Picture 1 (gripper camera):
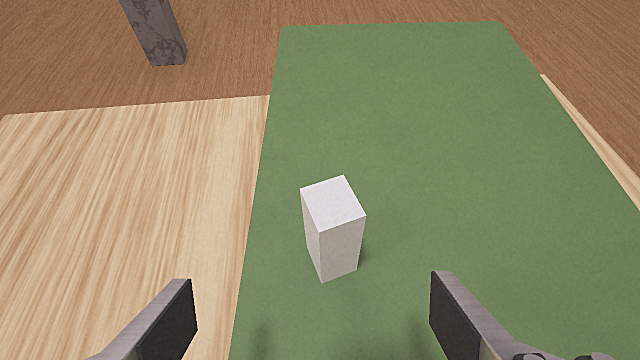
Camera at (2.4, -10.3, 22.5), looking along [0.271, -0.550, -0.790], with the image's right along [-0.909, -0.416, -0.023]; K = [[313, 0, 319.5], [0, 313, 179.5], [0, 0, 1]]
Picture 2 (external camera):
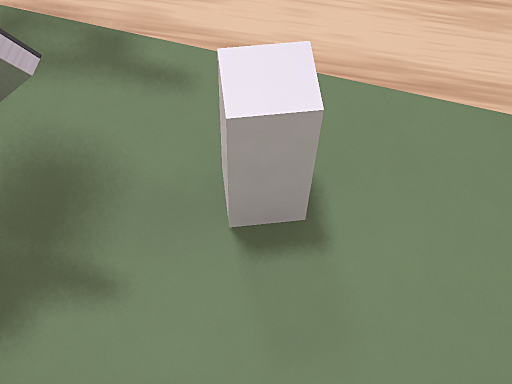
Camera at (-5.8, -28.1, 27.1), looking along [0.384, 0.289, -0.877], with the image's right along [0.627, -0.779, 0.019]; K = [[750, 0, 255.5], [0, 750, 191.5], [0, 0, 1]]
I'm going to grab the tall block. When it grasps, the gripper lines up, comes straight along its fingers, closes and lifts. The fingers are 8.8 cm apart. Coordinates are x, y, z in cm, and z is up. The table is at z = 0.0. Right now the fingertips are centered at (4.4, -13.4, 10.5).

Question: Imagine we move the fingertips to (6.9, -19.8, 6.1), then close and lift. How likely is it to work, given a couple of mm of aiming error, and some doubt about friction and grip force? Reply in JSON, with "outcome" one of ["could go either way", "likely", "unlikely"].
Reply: {"outcome": "likely"}

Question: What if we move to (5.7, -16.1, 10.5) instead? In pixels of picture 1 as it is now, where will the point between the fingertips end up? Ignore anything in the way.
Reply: (313, 228)

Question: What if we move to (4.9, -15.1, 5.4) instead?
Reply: (321, 296)
